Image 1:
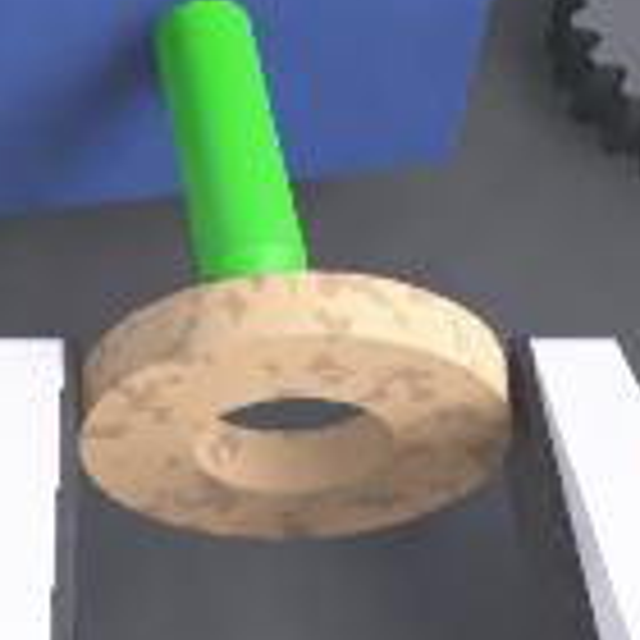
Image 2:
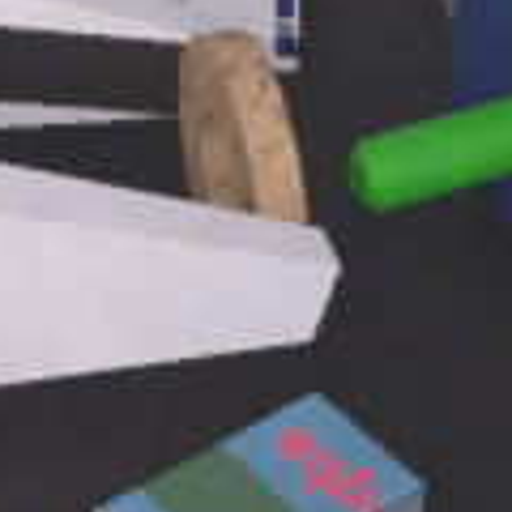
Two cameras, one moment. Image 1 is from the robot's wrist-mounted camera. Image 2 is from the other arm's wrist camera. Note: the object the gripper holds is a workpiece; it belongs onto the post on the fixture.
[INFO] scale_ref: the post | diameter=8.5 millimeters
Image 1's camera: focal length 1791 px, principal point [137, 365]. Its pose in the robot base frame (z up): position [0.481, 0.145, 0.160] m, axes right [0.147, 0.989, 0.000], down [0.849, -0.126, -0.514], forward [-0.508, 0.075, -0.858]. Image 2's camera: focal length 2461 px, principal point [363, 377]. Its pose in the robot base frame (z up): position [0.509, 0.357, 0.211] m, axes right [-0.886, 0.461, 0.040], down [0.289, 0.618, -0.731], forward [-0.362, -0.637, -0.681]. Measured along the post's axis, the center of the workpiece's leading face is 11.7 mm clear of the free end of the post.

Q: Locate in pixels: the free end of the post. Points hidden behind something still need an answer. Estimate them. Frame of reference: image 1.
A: [259, 292]
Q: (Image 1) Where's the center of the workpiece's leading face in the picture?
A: [291, 386]
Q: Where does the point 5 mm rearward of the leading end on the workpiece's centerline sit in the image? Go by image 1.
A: [294, 444]
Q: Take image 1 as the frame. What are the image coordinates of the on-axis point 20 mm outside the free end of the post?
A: [307, 511]
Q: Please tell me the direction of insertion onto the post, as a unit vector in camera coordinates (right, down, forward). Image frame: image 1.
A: [-0.15, -0.85, 0.51]
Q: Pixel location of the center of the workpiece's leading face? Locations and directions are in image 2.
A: [265, 173]
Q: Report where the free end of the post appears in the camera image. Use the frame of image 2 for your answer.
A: [358, 179]
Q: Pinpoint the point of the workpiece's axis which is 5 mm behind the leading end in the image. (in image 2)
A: [221, 181]
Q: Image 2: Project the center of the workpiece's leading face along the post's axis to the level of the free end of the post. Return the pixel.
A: [360, 145]
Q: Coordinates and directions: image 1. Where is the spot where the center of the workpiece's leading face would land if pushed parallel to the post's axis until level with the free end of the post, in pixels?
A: [262, 258]
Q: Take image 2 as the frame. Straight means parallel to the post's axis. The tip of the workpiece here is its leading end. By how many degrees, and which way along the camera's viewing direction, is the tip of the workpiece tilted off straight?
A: 7° toward the camera
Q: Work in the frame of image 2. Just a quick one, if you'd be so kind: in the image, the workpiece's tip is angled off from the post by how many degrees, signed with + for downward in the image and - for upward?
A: +5°
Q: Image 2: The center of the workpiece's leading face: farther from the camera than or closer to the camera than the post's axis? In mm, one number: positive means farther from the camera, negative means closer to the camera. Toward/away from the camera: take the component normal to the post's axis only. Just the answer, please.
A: -3.2
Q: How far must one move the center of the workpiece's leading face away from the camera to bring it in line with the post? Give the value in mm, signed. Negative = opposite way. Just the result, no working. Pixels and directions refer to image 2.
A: 3.2
